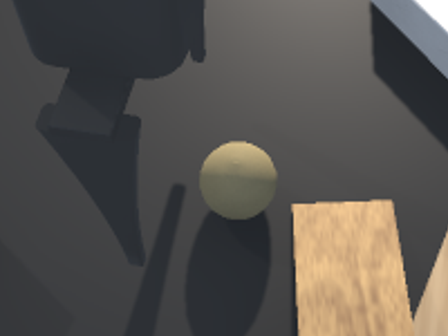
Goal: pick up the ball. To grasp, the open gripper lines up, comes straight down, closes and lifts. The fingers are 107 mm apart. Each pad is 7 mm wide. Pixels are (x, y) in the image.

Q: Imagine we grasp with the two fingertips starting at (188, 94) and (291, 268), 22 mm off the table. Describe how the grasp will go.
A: It's held firmly, and lifts cleanly.
